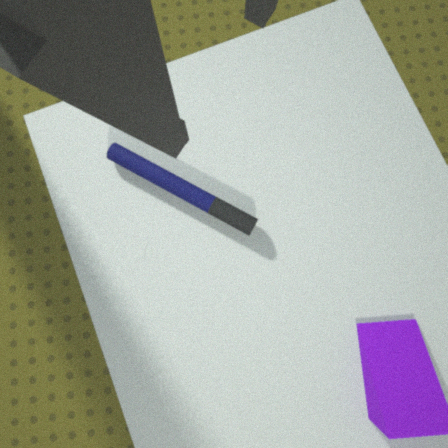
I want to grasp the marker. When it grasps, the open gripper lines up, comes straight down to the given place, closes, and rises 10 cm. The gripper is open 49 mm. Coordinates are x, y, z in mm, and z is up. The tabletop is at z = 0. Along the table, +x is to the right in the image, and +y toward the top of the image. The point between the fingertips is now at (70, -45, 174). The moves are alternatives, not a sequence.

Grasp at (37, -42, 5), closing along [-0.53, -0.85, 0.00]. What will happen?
It's held firmly, and lifts cleanly.

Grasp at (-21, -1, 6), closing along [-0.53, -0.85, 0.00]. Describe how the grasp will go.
It's held firmly, and lifts cleanly.

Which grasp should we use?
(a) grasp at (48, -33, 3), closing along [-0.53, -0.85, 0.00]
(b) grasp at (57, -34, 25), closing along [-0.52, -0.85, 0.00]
(a)

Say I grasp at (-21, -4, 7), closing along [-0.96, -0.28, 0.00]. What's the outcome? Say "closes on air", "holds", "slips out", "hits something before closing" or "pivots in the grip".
slips out

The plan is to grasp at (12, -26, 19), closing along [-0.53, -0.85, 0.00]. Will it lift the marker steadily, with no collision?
No.

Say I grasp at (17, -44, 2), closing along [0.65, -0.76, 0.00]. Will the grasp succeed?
No.

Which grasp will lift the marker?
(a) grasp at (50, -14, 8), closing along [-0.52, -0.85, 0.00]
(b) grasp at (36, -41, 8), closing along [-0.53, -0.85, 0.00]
(b)
